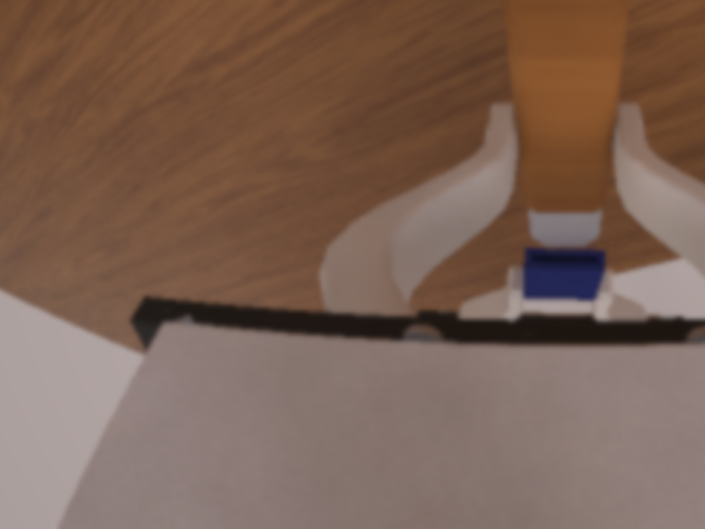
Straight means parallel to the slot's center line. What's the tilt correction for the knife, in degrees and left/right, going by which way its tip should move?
3° left
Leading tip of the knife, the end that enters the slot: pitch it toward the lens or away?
Toward the lens
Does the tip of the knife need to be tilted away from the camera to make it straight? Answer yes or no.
no
